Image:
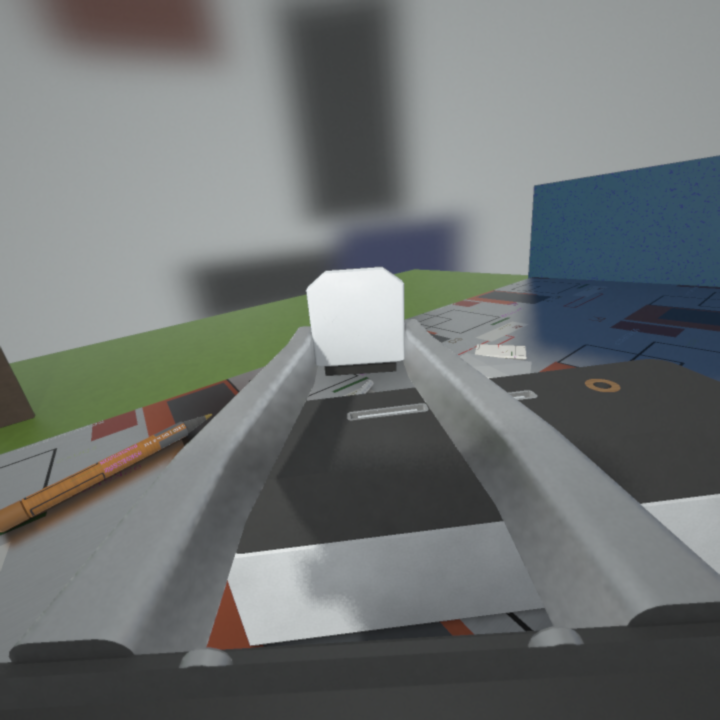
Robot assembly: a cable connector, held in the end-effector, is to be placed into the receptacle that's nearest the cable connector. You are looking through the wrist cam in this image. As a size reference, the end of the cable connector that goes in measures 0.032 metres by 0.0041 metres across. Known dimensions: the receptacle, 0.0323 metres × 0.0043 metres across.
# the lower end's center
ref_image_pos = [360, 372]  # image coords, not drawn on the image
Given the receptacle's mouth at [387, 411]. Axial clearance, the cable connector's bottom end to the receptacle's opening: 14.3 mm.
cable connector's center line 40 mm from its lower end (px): [354, 284]
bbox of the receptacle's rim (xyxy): [350, 404, 425, 419]
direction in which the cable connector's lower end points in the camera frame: [0.07, 0.92, 0.39]
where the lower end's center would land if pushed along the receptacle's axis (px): [364, 399]
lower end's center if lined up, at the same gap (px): [384, 382]

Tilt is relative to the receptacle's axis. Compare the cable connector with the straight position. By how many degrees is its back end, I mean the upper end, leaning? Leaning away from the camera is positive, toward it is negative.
-3.0°

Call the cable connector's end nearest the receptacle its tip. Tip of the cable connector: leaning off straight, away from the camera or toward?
Away

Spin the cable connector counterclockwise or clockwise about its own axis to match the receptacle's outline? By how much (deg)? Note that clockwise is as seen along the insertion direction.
counterclockwise, 2.0 degrees

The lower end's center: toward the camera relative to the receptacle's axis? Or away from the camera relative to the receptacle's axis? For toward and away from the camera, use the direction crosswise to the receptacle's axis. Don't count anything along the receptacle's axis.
away

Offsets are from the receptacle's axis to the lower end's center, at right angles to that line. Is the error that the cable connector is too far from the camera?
Yes

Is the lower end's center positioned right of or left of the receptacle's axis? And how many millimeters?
left, 9.8 mm

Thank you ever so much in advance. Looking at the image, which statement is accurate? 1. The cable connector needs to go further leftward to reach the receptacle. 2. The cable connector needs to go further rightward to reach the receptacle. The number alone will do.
2

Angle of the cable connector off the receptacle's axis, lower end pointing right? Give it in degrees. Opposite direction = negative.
-2.6

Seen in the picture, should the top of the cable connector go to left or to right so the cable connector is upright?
left
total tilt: 3.9 degrees
